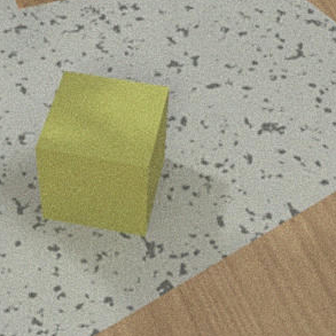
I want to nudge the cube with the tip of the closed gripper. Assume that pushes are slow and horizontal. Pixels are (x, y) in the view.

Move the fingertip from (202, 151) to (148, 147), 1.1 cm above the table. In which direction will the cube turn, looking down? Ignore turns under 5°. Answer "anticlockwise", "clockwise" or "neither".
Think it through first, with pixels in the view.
In the view, it goes mostly left.
The center of mass is at (104, 153). Projected to the push's height, it's at (105, 174).
The push's line passes above the center of mass.
Pushing left, above the center of mass, turns it counterclockwise.
Answer: anticlockwise
